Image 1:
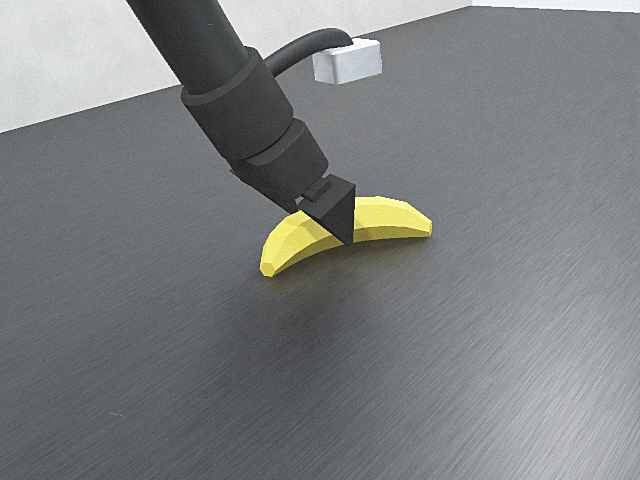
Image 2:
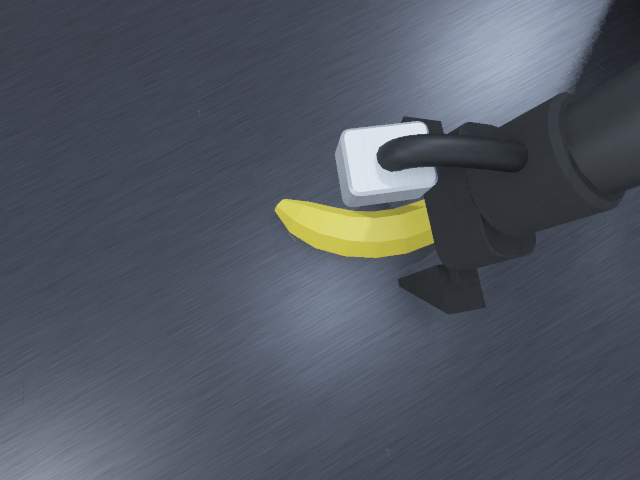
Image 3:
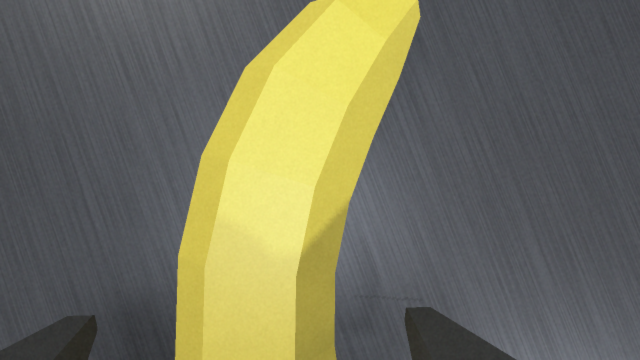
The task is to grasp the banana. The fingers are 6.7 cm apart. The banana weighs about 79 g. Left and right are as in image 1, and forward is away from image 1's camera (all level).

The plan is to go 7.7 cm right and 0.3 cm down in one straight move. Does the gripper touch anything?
Yes
